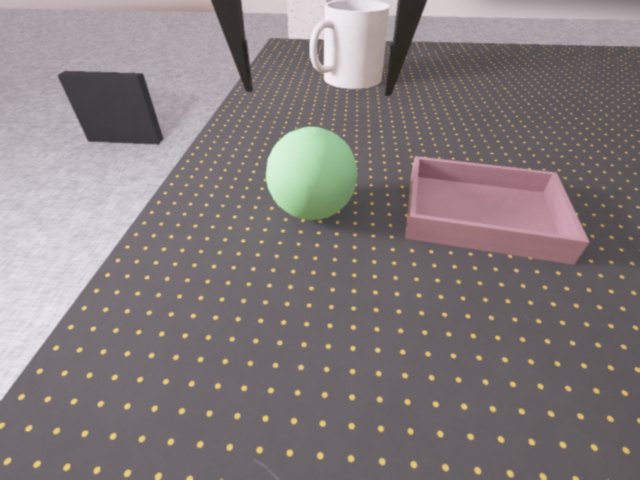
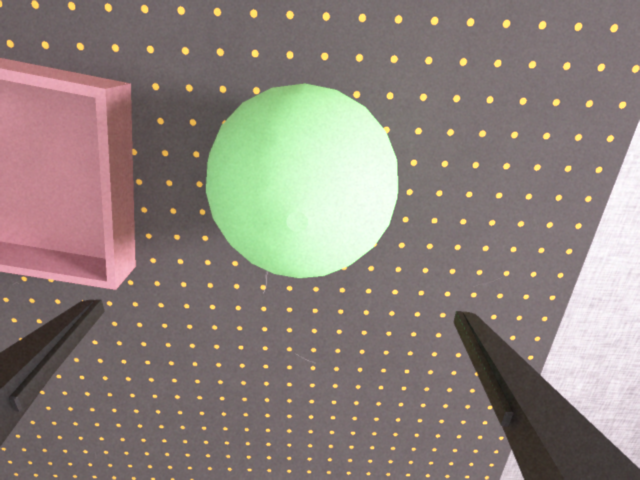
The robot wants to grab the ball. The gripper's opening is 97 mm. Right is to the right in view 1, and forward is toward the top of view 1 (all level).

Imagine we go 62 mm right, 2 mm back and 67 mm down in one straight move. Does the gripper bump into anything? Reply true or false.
true
